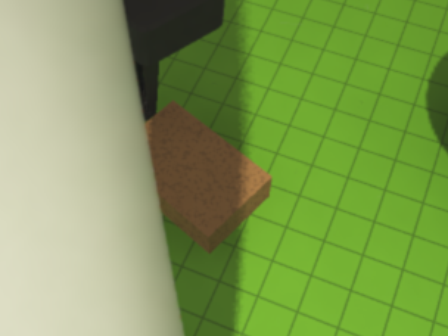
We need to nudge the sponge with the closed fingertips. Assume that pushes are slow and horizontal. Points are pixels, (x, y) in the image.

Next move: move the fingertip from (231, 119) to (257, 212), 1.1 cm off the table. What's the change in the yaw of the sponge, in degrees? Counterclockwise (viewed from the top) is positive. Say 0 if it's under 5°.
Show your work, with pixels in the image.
In the image, it goes mostly down.
The center of mass is at (190, 174).
The push's line passes right of the center of mass.
Pushing down, right of the center of mass, turns it clockwise.
Answer: -23
